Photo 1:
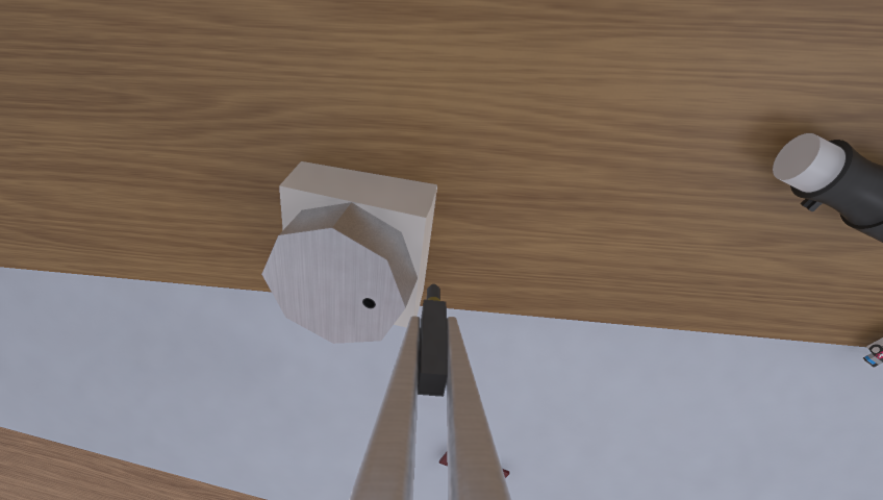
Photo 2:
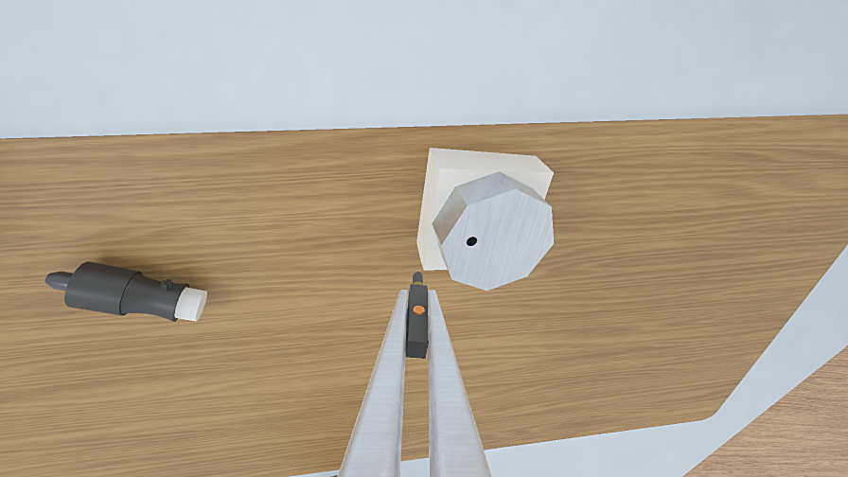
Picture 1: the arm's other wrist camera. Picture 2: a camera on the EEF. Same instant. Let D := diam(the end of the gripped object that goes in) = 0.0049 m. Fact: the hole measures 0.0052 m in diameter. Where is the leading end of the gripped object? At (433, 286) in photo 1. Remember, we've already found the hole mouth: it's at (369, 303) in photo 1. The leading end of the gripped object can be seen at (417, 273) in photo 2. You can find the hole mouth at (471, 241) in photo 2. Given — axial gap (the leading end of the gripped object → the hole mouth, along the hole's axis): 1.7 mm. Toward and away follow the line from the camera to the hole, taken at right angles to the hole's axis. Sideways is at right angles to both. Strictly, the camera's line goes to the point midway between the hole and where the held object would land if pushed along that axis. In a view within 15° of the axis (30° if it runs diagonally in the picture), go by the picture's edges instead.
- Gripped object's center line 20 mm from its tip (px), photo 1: (433, 325)
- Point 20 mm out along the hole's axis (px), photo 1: (350, 339)
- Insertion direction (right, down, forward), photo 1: [0.20, -0.55, 0.81]
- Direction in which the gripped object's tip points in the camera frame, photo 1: [0.00, -0.56, 0.83]
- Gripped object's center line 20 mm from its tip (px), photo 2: (417, 303)
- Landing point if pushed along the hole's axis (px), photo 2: (417, 271)
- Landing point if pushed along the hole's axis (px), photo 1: (434, 284)
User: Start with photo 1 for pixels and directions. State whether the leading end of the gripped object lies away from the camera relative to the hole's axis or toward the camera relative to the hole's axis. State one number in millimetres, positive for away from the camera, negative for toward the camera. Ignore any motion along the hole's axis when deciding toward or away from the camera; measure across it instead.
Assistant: -22.0
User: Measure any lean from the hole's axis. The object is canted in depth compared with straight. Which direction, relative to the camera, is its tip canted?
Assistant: Away from the camera
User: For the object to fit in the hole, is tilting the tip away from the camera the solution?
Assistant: No
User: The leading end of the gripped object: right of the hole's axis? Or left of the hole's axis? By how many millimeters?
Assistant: Right, 19.7 mm
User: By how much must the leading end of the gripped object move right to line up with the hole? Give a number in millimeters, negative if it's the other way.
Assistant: -19.7
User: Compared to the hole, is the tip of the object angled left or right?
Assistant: Left.
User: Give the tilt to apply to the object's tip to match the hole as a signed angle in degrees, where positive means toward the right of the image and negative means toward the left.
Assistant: +11.1°
